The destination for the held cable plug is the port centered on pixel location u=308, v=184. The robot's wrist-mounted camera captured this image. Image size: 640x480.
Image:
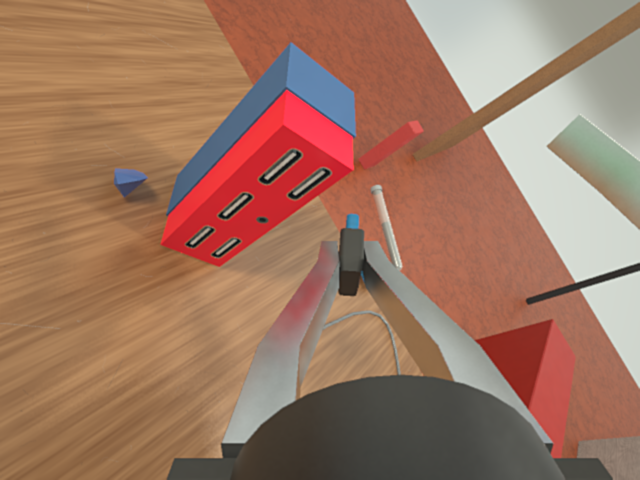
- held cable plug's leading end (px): (351, 230)
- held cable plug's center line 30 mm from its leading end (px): (349, 280)
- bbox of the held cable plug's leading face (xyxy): [344, 213, 358, 246]
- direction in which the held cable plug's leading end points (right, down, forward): [0.08, -0.83, 0.55]
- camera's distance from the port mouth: 21.9 cm
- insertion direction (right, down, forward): [0.02, -0.84, 0.55]
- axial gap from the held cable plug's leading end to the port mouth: 20 mm
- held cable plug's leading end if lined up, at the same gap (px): (307, 215)
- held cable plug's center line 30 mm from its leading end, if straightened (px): (352, 280)
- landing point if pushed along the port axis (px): (350, 201)
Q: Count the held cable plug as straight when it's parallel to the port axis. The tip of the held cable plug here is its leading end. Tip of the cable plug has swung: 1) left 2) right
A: 2
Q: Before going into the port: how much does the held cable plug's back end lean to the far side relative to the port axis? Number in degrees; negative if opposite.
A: 0
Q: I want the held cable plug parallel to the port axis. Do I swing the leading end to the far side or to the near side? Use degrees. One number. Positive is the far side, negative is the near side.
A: 0
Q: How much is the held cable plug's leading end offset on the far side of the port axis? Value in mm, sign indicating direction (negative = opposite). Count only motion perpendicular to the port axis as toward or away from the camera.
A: 14
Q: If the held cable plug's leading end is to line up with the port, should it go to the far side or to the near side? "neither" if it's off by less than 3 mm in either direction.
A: near side
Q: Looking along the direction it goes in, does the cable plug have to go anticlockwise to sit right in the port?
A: No
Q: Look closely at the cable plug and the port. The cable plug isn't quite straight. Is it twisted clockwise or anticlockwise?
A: anticlockwise
